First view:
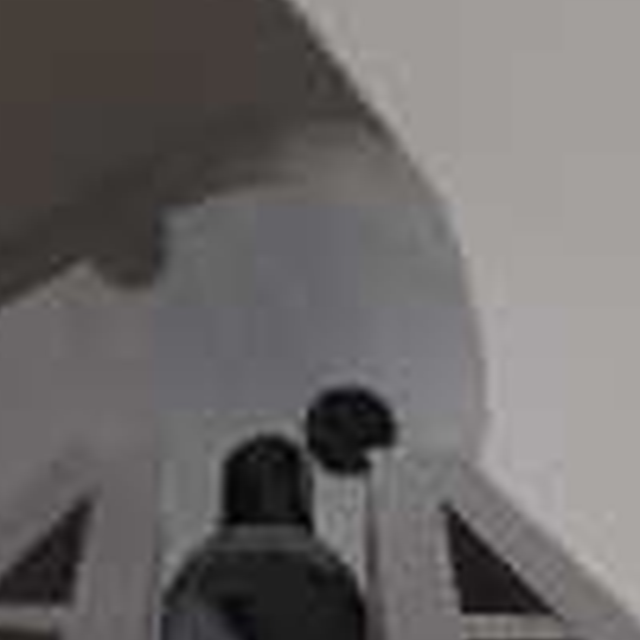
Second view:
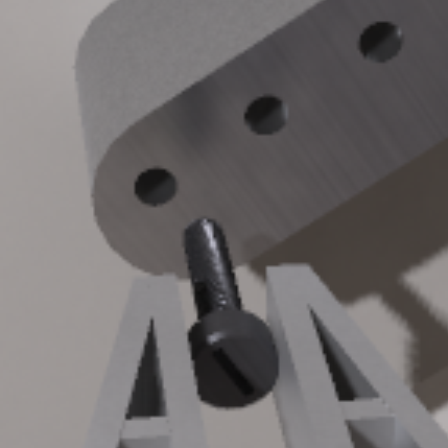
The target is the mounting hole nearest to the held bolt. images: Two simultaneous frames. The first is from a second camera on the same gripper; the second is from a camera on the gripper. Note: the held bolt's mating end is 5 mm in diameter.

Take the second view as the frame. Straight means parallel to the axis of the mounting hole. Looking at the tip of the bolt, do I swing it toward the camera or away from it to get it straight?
Toward
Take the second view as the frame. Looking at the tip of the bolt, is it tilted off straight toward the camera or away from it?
Away
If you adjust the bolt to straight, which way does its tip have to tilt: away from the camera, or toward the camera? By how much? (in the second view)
Toward the camera, 3 degrees
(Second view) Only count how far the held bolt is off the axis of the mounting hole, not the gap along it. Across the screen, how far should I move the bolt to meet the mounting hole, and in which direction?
4 mm to the left
